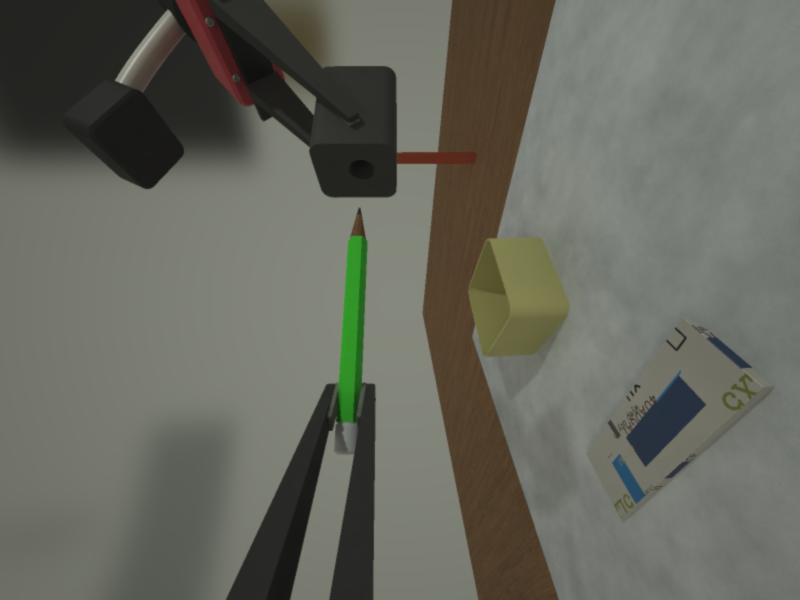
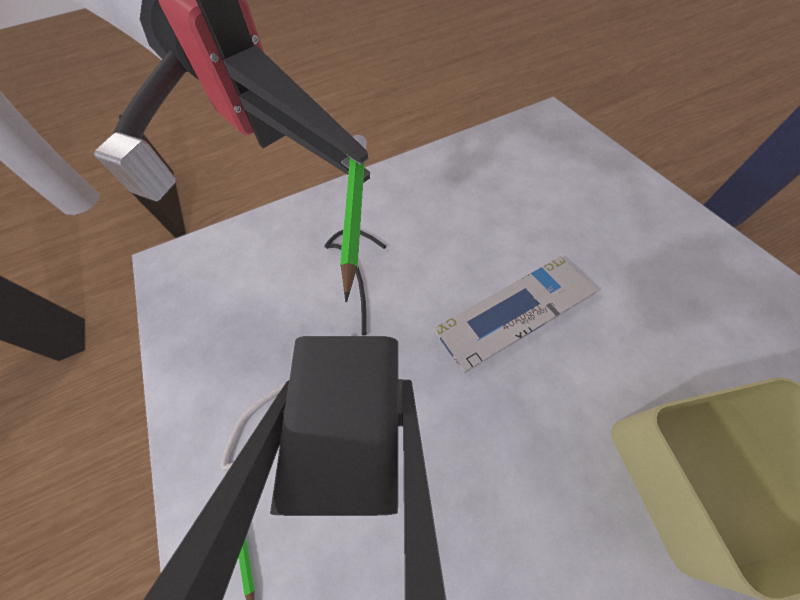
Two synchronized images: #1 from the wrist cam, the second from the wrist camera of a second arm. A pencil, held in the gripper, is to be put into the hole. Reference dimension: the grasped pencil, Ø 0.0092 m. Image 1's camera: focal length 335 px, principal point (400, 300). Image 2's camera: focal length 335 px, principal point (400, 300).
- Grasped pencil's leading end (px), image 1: (359, 207)
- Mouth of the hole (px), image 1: (361, 170)
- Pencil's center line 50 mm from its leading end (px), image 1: (354, 303)
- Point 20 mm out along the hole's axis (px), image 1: (360, 201)
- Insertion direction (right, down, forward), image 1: [0.00, -0.93, 0.37]
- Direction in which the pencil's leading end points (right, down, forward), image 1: [0.00, -0.93, 0.37]
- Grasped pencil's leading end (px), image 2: (346, 301)
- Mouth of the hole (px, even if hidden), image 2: (347, 355)
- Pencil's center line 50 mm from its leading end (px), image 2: (352, 216)
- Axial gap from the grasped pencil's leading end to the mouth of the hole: 26 mm
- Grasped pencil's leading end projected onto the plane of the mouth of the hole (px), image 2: (342, 355)
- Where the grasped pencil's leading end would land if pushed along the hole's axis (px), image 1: (361, 166)
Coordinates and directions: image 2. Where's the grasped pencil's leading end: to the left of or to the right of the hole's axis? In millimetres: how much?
Left, 2 mm
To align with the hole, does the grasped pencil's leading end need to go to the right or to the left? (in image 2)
Right
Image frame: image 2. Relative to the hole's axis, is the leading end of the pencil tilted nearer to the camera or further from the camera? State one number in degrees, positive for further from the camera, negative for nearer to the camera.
0
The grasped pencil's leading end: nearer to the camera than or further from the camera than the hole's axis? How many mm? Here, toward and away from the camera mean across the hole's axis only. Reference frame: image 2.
Further, 1 mm
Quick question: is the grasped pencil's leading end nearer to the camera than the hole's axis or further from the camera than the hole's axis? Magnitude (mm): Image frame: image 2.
Further, 1 mm
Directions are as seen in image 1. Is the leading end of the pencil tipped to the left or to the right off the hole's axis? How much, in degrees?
0°
